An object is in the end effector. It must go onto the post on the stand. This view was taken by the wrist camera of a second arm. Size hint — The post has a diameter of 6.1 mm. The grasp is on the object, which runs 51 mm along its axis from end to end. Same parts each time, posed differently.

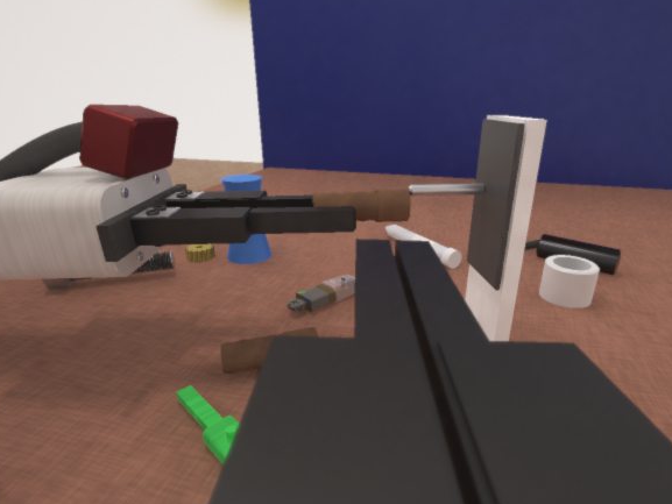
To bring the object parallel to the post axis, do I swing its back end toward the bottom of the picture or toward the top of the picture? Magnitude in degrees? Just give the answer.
0 degrees

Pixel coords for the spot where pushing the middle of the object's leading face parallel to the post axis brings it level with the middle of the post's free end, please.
[407, 205]

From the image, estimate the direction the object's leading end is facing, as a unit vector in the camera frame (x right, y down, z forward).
[0.99, -0.04, 0.13]

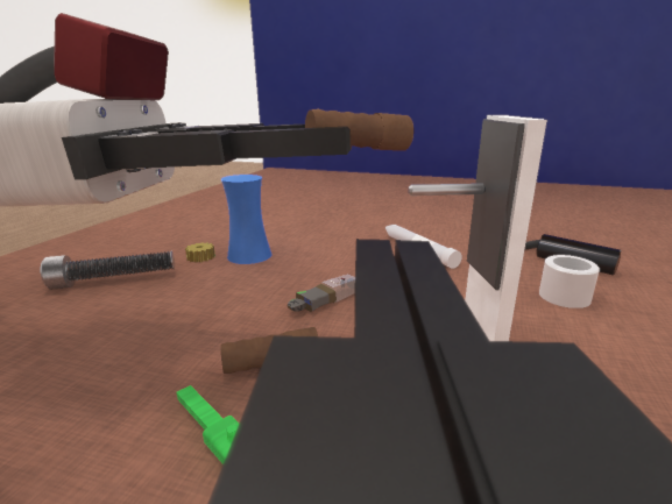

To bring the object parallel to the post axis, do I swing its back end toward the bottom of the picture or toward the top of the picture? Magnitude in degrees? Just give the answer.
2 degrees down

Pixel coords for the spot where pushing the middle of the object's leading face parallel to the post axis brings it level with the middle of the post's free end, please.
[411, 133]

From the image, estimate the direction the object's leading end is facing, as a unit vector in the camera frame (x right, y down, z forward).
[0.91, -0.07, 0.41]

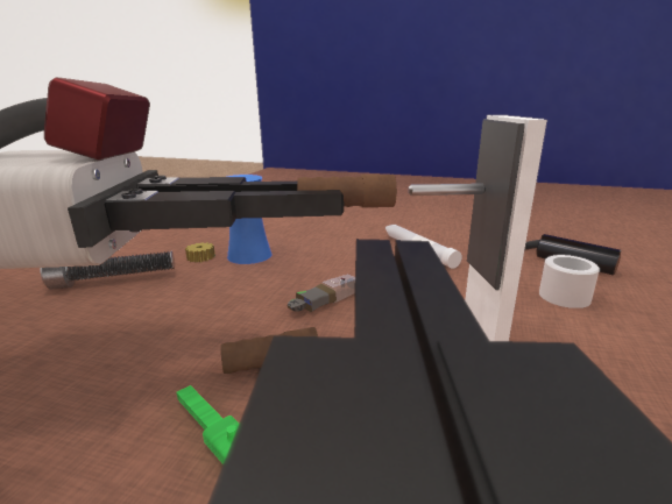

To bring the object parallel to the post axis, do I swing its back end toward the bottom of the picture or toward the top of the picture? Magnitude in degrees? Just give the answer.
0 degrees

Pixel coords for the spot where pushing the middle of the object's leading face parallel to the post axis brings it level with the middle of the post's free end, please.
[408, 190]

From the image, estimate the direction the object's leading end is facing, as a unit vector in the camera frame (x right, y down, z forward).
[0.99, -0.04, 0.12]
